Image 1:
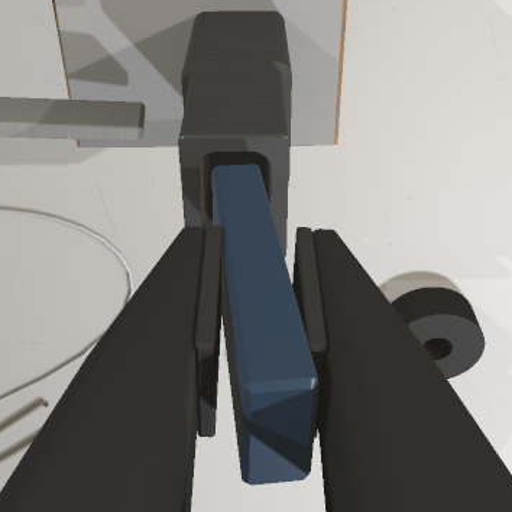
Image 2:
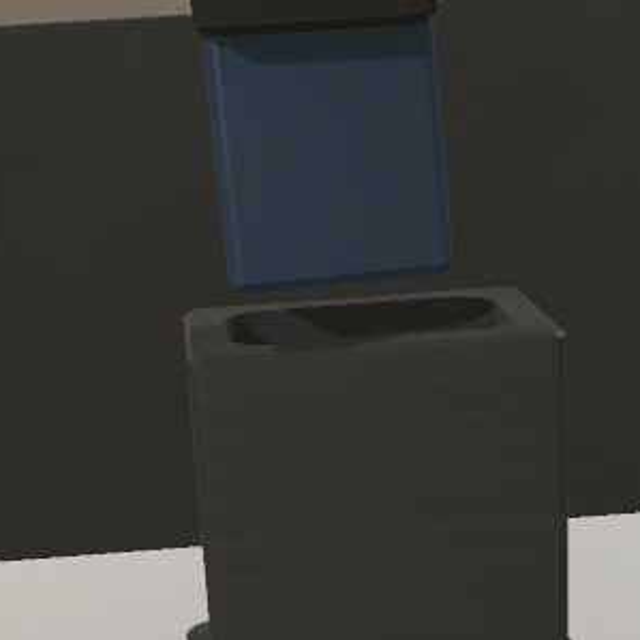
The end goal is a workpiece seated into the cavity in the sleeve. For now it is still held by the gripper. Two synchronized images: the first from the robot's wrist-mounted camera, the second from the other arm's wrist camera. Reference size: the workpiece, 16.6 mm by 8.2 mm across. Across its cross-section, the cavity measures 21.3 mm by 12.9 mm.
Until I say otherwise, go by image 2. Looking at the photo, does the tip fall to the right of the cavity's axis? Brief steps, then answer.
Tip at (340,281), cavity at (364,319)
Gap along the axis ≈ 3.0 mm
Pushed straight in, it lands at (342,321)
Its miss has a component of 22.5 px left
Scale that way ≈ 13.09 px/mm
Offset = 22.5 / 13.09 = 1.7 mm
So: no

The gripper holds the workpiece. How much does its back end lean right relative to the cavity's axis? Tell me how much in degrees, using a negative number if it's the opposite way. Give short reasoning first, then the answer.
Tip at (340,281)
10 mm back along its center line: (326,146)
If it were straight, that would be at (333,146)
The difference has a component of 6.6 px left
At about 13.48 px/mm, that's 6.6 / 13.48 = 0.5 mm
Its back end leans asin(0.5 / 10) = 3° that way, so its tip points right
So: -3

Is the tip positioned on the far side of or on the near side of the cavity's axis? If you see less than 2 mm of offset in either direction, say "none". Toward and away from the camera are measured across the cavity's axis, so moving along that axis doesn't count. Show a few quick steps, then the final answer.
Image 2: tip at (340,281), cavity at (364,319)
Image 1: tip at (235,204), cavity at (235,202)
Let g be the gap along the axis, d the offset away from image 2's camera, and s the offset to the right in image 2
s ≈ -1.7 mm
In image 2 it looks 2.9 mm out along the axis: 0.98 g + 0.2 d = 2.9
In image 1 it looks 0.0 mm across the axis (right is positive): 1.0 d - 0.05 s = 0.0
Solving: g = 3.0 mm, d = -0.1 mm
So: none

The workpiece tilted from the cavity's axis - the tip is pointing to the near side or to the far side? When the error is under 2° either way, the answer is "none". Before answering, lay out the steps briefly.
Tip at (340,281)
10 mm back along its center line: (326,146)
If it were straight, that would be at (333,146)
The difference has a component of 1.8 px to the far side
At about 1.47 px/mm, that's 1.8 / 1.47 = 1.2 mm
Its back end leans asin(1.2 / 10) = 7° that way, so its tip points to the near side
So: near side
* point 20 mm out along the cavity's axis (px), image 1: (232,276)
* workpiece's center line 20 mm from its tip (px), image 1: (249,277)
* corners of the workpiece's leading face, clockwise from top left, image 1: (216,167), (255,165), (253,238), (216,240)
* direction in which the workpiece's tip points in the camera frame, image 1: [-0.12, -0.48, 0.87]
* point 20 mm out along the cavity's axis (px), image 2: (351,46)
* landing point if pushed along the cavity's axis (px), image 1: (235,194)

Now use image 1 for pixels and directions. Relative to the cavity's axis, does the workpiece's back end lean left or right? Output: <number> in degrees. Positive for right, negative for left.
7
